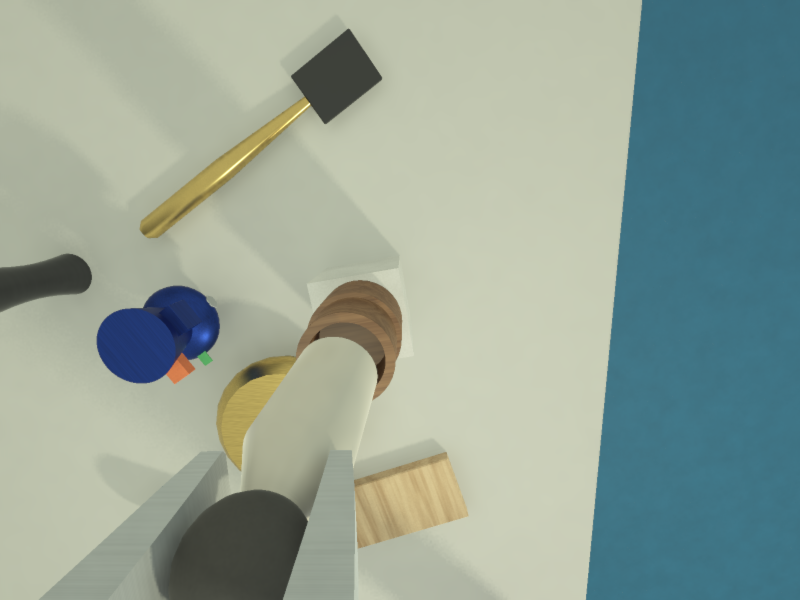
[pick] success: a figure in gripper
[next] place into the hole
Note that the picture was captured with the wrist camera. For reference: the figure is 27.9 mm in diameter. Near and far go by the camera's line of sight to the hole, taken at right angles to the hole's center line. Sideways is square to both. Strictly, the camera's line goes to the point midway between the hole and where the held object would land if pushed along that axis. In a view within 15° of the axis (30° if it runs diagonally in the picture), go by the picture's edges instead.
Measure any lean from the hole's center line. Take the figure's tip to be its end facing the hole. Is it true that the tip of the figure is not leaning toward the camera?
No

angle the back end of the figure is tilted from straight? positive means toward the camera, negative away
-7°

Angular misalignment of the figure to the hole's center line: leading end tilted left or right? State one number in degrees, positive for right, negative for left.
+2

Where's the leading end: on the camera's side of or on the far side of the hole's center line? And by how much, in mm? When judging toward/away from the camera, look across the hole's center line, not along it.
far side, 2.1 mm

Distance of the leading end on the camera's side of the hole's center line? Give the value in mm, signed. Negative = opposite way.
-2.1
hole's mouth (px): [345, 360]
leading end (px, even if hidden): [337, 373]
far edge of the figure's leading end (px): [325, 404]
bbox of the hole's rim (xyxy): [306, 322, 385, 397]
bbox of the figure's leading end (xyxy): [299, 337, 375, 407]
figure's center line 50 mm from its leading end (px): [288, 477]
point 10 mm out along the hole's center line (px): [341, 371]
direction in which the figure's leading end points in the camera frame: [0.09, -0.32, 0.94]
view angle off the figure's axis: 31°
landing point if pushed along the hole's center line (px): [340, 364]
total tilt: 8°
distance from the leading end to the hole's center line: 2.4 mm
